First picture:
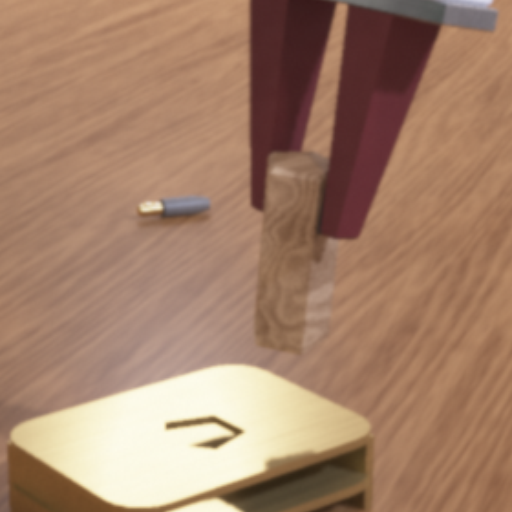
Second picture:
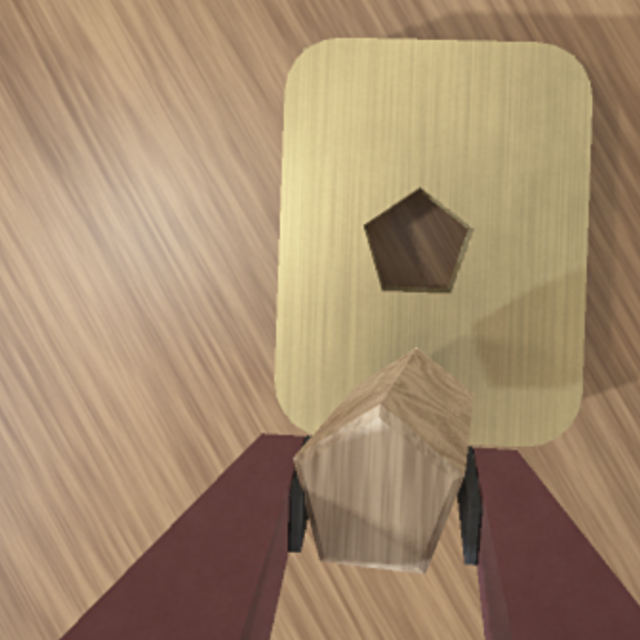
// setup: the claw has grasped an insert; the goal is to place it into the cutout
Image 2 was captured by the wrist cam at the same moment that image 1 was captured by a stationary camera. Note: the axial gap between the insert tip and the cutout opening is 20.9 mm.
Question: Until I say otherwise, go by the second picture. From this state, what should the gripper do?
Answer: Tilt the insert's rear end 7 deg to the right, pivoting on its tip. Shift the insert 1.1 mm to the right and 30.9 mm toward the top of the picture. Then guide it straight in.
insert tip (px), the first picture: [287, 338]
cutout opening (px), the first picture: [201, 432]
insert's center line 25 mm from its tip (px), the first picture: [294, 259]
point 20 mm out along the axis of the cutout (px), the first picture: [201, 365]
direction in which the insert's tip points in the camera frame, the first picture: [-0.08, 0.92, 0.39]
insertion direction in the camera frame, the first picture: [-0.01, 0.95, 0.31]
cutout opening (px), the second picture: [418, 245]
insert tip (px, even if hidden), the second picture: [414, 406]
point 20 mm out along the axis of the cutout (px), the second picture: [420, 247]
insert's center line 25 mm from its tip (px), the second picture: [400, 439]
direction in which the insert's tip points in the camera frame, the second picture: [0.16, 0.01, 0.99]
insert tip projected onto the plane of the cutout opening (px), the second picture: [412, 385]
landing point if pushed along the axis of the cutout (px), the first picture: [286, 405]
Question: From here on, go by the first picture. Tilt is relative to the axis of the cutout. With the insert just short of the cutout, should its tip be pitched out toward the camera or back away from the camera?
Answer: Out toward the camera
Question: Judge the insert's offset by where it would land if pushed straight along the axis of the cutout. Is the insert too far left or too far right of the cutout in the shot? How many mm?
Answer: Right, 24.2 mm
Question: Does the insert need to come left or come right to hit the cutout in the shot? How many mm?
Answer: Left, 24.2 mm
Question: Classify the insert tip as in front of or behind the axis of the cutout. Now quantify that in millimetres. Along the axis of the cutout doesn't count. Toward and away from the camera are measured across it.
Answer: 19.2 mm behind
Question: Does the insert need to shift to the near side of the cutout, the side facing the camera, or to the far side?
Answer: near
